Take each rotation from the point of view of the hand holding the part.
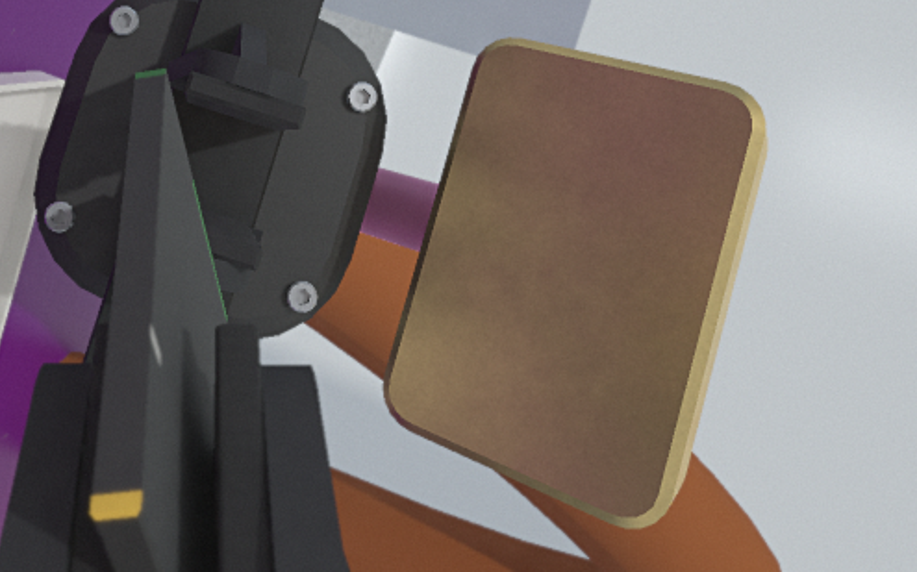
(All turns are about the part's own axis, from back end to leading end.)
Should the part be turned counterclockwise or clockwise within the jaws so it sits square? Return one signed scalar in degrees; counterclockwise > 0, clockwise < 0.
-11
